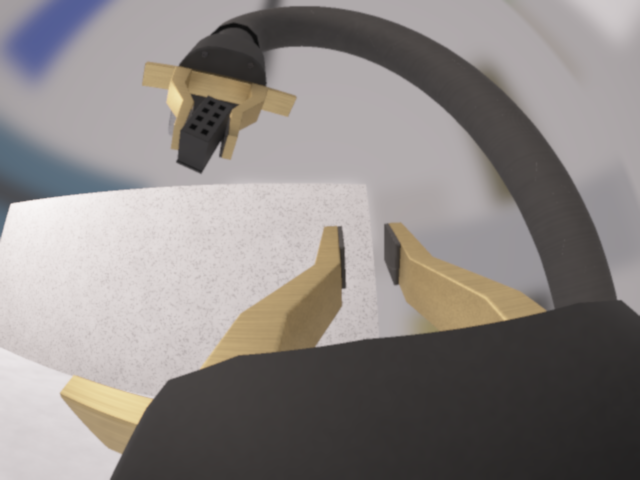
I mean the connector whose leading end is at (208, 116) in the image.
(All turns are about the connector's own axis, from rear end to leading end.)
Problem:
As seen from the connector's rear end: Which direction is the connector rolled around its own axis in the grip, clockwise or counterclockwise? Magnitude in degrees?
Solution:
17° counterclockwise
